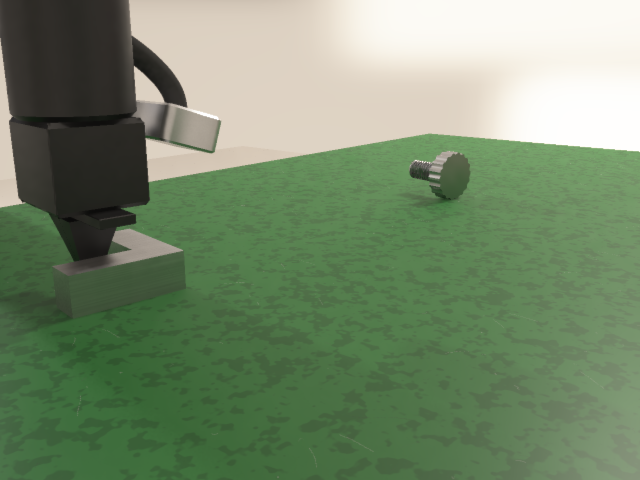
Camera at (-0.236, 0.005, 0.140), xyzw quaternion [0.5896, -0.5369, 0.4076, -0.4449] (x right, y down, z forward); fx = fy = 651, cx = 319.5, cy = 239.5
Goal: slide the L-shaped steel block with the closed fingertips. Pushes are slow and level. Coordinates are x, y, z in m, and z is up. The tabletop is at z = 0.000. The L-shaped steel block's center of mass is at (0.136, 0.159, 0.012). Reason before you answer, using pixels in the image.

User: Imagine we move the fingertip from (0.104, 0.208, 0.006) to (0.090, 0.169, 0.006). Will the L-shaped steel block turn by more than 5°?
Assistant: Center of mass: (126, 269)
Path: (24, 294) to (79, 305)
Looking along the push, its line passes 0.047 m right of the center of mass.
Pushing on the right turns it counterclockwise.
Answer: Yes.
